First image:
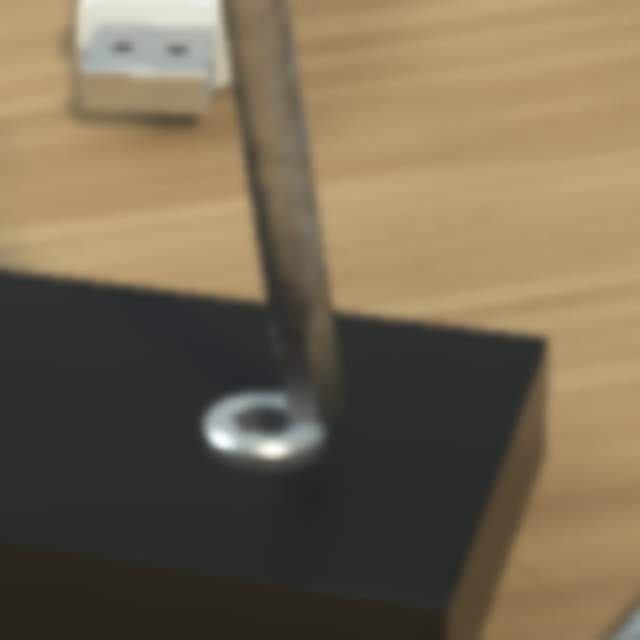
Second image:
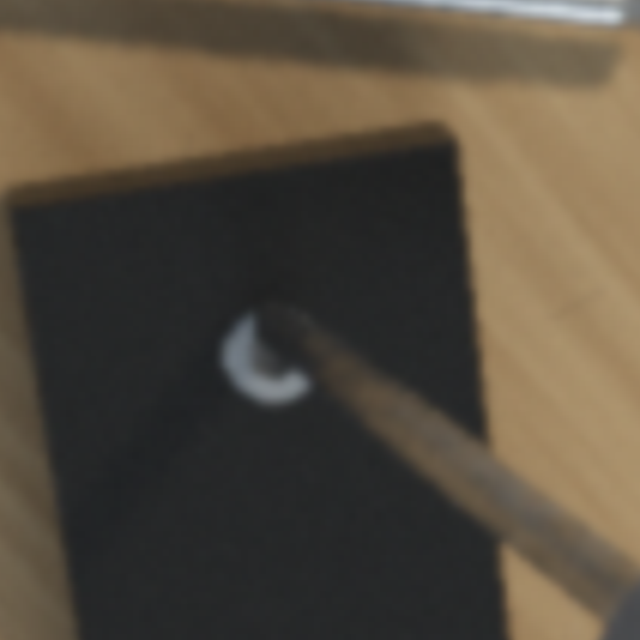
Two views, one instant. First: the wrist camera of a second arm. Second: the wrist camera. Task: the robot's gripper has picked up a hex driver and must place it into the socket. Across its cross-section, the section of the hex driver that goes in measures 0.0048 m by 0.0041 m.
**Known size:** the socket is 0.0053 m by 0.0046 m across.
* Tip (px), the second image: (272, 322)
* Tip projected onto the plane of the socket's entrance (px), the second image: (270, 317)
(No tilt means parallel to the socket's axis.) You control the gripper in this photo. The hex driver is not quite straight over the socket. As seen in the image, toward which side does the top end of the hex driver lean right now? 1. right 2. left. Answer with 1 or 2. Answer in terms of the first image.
2
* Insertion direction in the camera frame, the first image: [0.08, 0.92, 0.39]
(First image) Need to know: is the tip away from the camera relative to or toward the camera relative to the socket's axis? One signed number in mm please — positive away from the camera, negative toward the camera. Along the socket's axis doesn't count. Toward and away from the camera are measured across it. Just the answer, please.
-0.9
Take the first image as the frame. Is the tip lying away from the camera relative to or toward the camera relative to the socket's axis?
Toward
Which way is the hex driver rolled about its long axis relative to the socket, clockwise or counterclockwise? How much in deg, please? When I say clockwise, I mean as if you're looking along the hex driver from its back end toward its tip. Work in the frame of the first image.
Hard to tell from this view: somewhere between 24° clockwise and 4° counterclockwise. A closer look or another angle would help.
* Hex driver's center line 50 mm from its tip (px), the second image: (503, 501)
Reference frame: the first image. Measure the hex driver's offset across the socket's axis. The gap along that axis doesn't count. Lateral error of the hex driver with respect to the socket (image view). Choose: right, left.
Right
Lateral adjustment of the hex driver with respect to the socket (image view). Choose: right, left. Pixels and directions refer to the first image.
Left
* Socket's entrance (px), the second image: (274, 356)
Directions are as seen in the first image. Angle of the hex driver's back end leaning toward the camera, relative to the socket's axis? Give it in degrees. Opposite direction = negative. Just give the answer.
13
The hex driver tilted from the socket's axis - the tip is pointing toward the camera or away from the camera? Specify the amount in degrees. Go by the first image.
Away, 13°
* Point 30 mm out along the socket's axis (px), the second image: (307, 453)
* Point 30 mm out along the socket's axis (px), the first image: (266, 62)
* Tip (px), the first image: (314, 408)
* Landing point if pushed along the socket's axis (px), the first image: (314, 427)
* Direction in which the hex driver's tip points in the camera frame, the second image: [-0.26, -0.32, 0.91]
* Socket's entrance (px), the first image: (264, 420)
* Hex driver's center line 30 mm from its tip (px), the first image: (268, 97)
